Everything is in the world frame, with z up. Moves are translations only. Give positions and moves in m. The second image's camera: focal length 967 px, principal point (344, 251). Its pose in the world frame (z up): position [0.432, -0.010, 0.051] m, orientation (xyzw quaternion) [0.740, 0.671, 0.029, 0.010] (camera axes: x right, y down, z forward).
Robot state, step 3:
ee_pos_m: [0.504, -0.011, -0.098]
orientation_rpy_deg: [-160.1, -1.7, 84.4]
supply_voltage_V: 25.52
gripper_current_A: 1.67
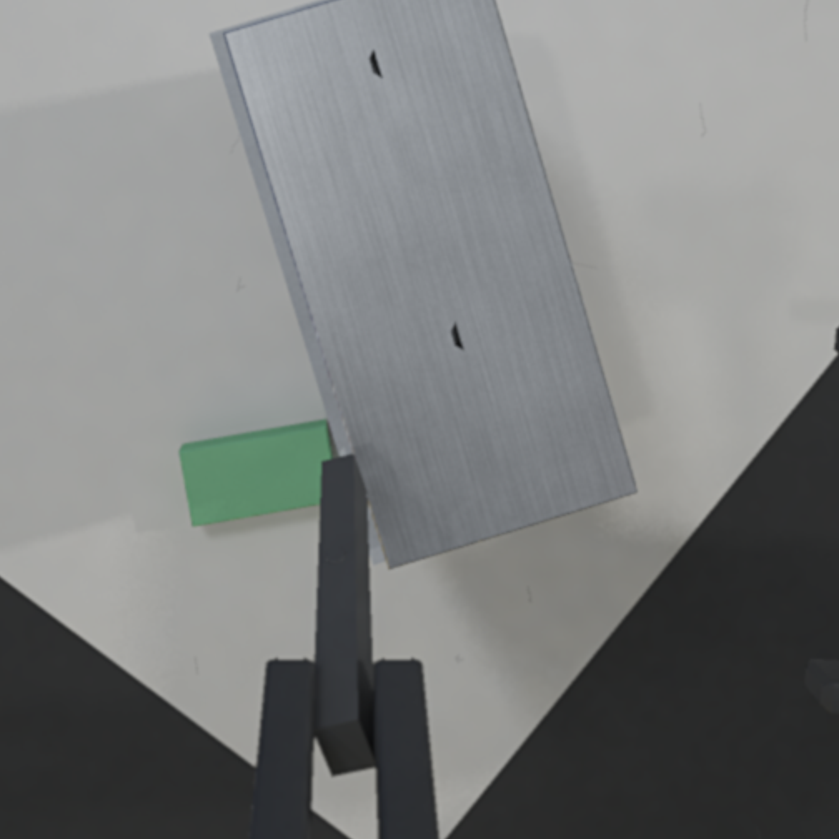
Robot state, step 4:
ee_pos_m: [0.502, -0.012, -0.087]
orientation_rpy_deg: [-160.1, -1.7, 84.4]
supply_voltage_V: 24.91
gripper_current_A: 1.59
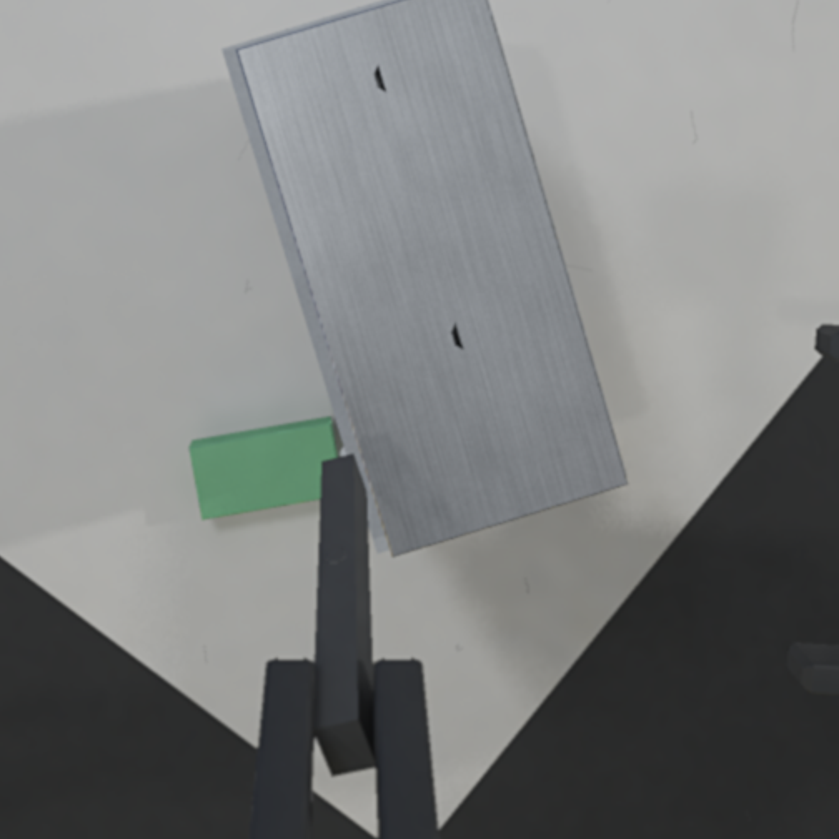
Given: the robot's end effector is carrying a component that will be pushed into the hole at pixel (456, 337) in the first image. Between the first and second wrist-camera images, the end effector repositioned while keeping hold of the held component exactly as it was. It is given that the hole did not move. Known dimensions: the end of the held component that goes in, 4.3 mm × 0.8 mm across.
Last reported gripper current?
1.59 A
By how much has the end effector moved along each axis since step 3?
[-0.002, -0.001, 0.011]
